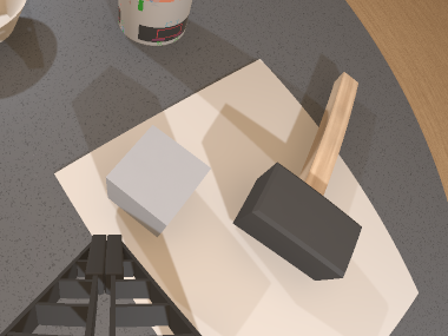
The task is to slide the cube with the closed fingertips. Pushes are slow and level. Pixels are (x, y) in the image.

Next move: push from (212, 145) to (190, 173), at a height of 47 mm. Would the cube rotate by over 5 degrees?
Yes.
